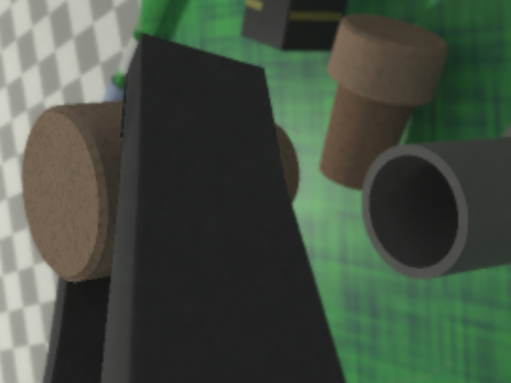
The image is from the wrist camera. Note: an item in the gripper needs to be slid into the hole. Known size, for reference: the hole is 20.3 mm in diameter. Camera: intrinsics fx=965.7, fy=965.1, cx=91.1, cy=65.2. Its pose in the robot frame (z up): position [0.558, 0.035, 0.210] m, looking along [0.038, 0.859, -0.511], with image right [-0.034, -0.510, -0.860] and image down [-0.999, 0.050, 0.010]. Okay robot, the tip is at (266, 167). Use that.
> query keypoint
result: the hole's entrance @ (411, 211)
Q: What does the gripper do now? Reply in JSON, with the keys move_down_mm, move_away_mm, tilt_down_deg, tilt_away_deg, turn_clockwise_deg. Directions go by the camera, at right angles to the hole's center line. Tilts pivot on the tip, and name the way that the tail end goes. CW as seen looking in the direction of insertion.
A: {"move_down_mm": 10.3, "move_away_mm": -11.0, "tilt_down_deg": -2, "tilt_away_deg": -1, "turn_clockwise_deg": 0}

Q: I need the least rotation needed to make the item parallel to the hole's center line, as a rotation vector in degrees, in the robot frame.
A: [1, 2, 0]

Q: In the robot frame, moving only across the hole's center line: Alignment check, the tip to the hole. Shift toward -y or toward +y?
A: -y

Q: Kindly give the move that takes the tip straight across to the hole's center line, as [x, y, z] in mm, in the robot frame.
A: [-8.8, -12.3, 0.0]

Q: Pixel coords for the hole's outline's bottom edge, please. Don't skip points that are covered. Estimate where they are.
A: (420, 268)

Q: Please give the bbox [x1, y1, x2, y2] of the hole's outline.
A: [369, 155, 458, 268]

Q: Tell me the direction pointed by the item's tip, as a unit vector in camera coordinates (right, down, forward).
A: [0.87, -0.04, 0.49]

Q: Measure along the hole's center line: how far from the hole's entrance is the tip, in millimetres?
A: 23 mm

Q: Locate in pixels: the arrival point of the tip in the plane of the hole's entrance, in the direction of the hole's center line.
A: (358, 160)
